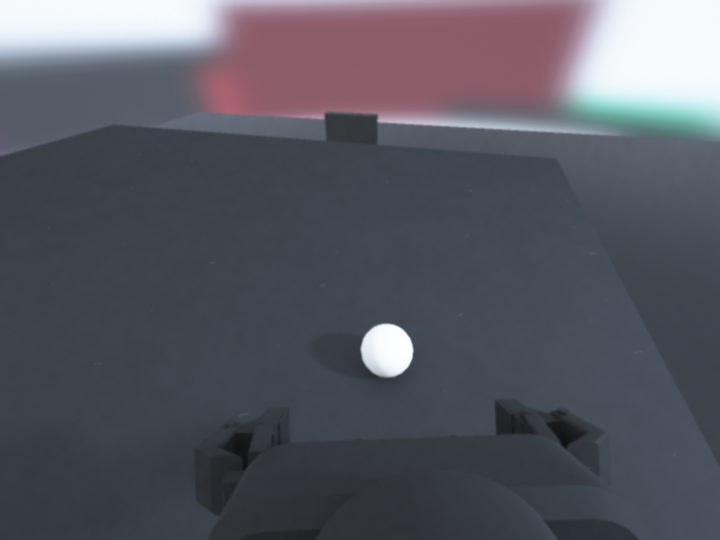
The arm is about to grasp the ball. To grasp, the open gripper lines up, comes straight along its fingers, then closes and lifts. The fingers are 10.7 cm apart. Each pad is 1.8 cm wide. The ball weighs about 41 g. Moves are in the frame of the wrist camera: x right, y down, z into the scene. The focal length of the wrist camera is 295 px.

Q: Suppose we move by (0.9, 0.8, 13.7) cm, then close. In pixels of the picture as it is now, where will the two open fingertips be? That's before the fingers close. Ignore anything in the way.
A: (332, 359) and (440, 355)

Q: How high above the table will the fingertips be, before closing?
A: 2.5 cm

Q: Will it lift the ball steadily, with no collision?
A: Yes
